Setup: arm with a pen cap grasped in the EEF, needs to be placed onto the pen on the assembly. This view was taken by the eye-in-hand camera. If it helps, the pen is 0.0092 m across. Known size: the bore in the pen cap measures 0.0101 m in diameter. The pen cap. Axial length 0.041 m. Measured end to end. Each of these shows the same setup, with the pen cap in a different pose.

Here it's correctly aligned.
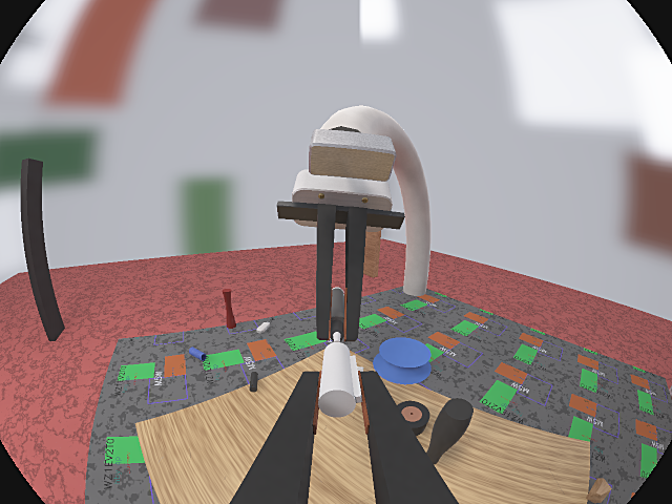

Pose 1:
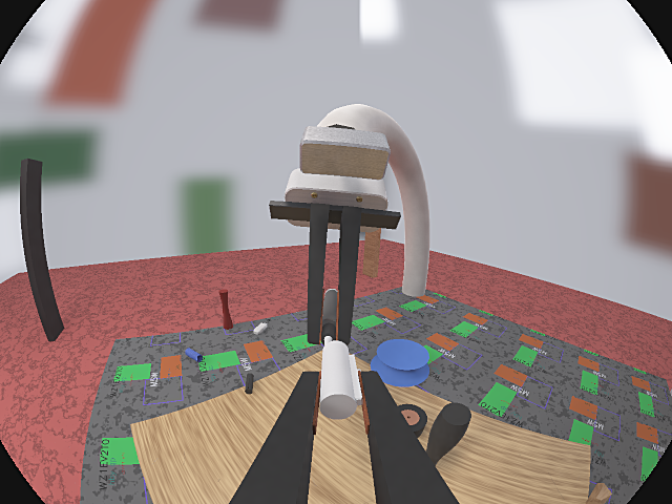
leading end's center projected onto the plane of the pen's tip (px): (335, 344)
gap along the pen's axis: 8.1 mm
